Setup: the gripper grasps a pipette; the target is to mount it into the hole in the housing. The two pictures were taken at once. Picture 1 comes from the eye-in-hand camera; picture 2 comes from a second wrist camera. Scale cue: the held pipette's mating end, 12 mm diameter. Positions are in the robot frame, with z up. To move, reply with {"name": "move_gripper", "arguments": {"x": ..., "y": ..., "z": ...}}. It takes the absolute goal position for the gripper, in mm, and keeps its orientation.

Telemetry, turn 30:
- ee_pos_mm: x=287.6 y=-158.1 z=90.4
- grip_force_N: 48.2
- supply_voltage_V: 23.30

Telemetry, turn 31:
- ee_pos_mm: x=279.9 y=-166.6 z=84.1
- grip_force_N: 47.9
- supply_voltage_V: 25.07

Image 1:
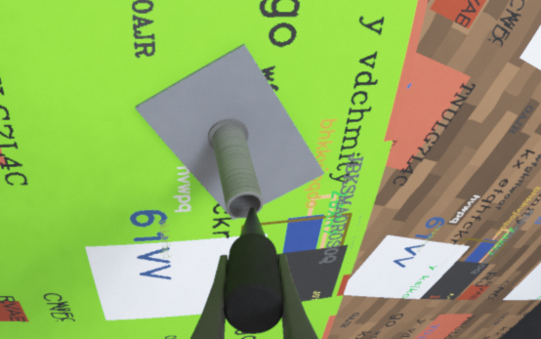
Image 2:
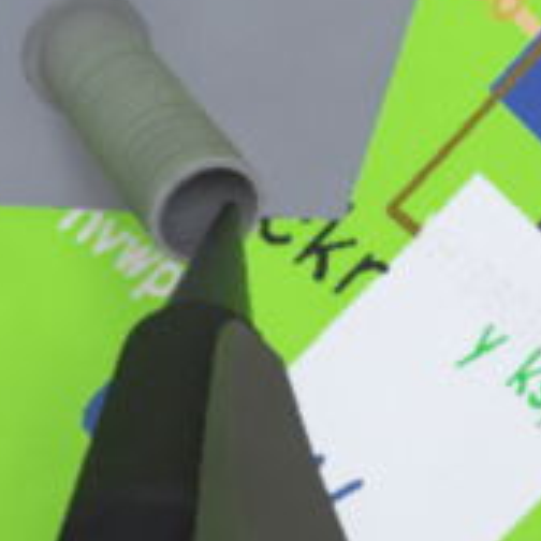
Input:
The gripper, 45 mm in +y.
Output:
{"name": "move_gripper", "arguments": {"x": 279.9, "y": -121.6, "z": 84.1}}

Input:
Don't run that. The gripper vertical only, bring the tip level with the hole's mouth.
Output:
{"name": "move_gripper", "arguments": {"x": 279.9, "y": -166.6, "z": 81.5}}

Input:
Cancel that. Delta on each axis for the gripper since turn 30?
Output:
x=-7.7 y=-8.5 z=-6.3
